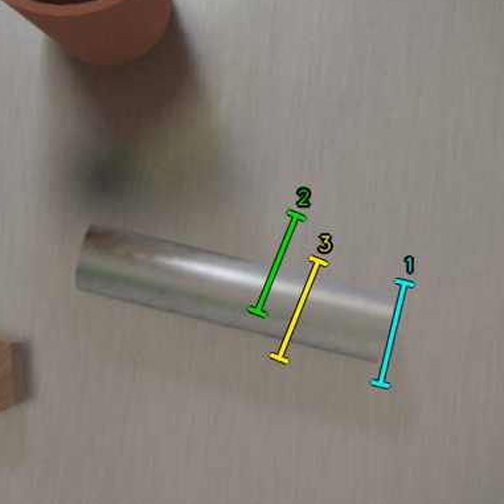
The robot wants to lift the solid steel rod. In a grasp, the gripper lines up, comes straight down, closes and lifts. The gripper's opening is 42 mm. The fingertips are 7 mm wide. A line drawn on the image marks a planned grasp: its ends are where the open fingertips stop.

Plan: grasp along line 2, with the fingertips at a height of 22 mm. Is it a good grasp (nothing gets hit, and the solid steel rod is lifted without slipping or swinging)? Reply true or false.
false
